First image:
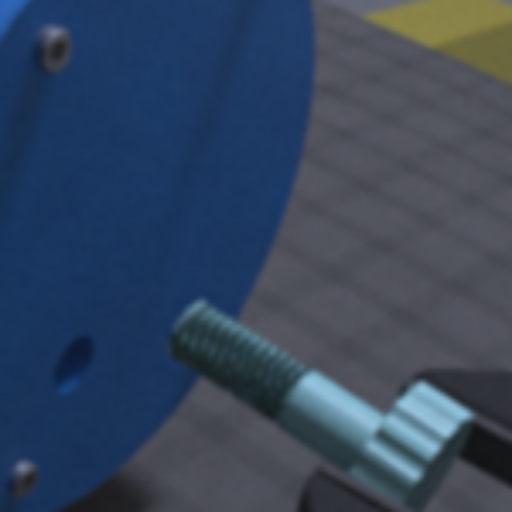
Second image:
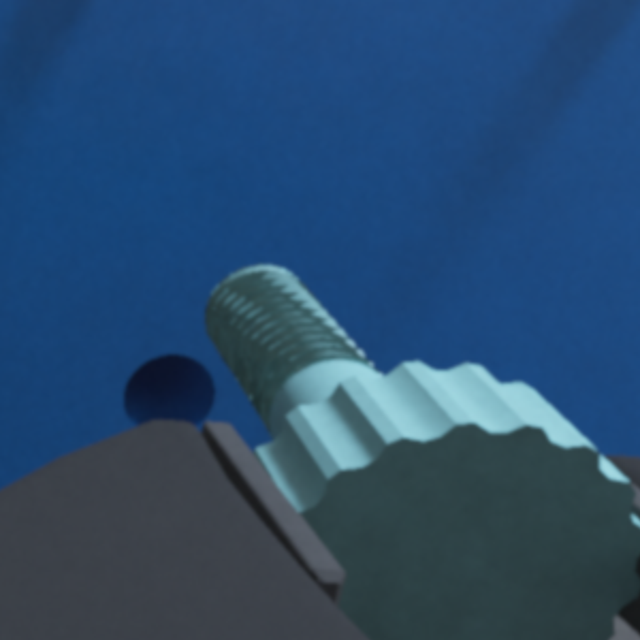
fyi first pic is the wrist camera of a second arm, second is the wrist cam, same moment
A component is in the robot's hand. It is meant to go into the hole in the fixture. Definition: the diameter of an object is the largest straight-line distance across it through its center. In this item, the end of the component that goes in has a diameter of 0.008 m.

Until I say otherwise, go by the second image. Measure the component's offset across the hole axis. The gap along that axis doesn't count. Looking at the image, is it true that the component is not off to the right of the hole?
No
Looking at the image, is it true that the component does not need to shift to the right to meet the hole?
Yes
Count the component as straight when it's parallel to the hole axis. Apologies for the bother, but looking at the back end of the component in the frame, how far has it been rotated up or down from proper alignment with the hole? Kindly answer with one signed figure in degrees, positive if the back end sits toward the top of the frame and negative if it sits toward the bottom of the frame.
-6°
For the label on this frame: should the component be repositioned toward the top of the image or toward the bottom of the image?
Bottom
